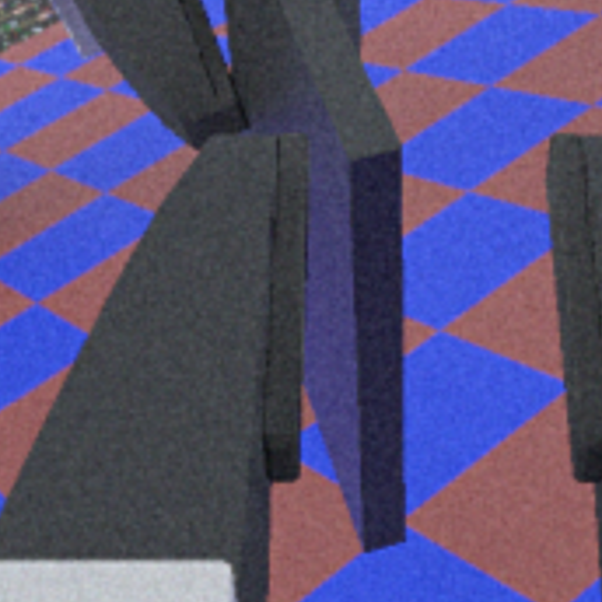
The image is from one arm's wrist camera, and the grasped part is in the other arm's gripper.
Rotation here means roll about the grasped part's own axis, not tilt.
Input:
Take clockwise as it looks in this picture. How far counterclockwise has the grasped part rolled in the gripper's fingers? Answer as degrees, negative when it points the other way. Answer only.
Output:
-14.4
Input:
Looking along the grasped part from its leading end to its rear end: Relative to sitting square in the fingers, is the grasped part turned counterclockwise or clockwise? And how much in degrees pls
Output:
Clockwise, 14.4°
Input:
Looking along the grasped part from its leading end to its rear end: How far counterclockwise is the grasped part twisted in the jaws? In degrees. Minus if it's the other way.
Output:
-14.4
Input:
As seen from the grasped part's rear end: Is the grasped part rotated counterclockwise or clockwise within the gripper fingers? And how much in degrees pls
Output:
Counterclockwise, 14.4°
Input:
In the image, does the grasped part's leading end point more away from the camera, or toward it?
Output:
Toward
